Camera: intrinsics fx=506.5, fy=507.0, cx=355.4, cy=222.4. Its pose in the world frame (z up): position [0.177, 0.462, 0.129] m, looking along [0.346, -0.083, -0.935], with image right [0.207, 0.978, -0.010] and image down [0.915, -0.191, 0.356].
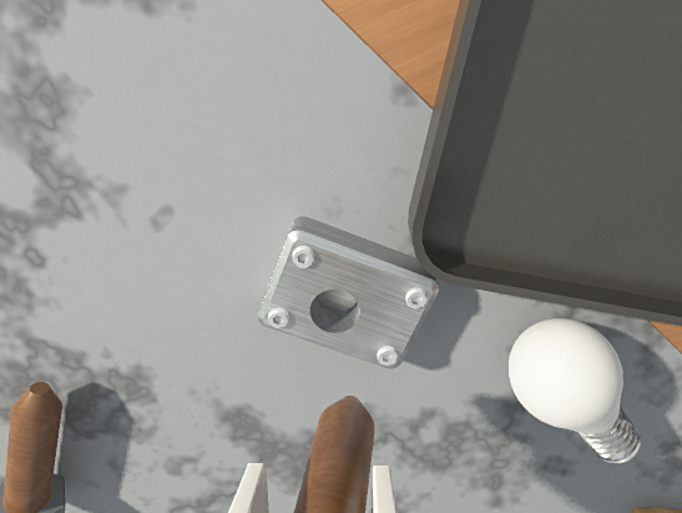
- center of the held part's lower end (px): [350, 404]
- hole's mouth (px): [334, 311]
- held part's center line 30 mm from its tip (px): [330, 508]
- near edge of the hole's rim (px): [335, 289]
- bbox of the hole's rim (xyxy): [309, 289, 359, 332]
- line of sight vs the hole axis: 31 degrees
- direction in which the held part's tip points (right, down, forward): [0.11, -0.30, 0.95]
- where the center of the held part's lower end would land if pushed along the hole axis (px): [352, 357]
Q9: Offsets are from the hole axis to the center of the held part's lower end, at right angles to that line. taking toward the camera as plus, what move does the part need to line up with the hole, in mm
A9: +14.2 mm
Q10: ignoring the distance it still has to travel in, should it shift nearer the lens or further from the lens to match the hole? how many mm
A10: nearer the lens, 14.2 mm
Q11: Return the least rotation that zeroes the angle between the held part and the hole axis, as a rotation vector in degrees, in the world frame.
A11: [-5, 4, 0]
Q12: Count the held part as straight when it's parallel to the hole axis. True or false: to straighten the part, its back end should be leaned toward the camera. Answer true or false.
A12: false
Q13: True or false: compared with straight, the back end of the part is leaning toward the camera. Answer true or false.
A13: true
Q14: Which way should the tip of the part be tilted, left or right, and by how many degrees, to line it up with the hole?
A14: Left, 6 degrees
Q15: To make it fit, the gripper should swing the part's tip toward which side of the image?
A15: Left
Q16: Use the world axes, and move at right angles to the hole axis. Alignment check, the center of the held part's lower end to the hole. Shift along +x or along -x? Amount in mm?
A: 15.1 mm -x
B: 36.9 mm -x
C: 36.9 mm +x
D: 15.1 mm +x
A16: A
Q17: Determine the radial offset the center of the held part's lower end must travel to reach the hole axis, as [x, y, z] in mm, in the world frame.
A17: [-15.1, -1.5, 0.0]
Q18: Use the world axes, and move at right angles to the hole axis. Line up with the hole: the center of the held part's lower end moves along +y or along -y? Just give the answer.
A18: -y
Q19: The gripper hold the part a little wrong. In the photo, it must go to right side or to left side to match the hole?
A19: Left side
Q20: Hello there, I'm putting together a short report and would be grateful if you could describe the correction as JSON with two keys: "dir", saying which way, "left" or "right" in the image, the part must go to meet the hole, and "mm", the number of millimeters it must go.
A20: {"dir": "left", "mm": 5.4}
